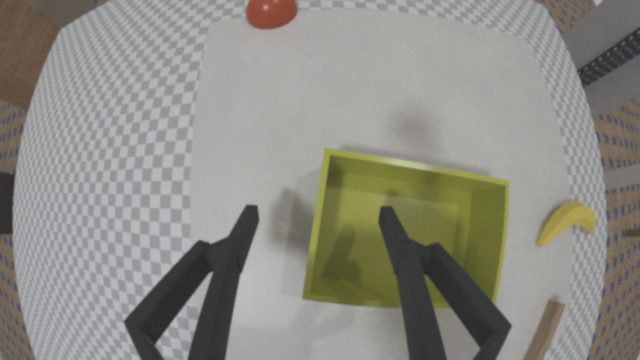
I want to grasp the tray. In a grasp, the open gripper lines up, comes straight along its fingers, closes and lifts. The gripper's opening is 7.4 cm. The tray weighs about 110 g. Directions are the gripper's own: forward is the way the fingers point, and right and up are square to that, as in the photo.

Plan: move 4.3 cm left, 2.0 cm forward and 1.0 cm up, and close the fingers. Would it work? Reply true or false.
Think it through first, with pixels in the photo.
Open fingertips: (205, 182) and (310, 183)
Their height above the table: 3.6 cm
Way in: a finger hits the tray at (315, 210).
Answer: false

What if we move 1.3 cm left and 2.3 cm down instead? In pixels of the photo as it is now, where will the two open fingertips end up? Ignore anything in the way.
(244, 240) and (355, 243)

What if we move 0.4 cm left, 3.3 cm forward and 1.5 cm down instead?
(265, 205) and (363, 206)

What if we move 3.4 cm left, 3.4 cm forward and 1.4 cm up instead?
(222, 169) and (324, 170)

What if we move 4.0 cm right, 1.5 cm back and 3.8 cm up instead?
(325, 165) and (462, 168)

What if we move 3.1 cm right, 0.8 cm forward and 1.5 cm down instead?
(309, 226) and (416, 225)

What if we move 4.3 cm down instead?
(266, 262) and (370, 263)
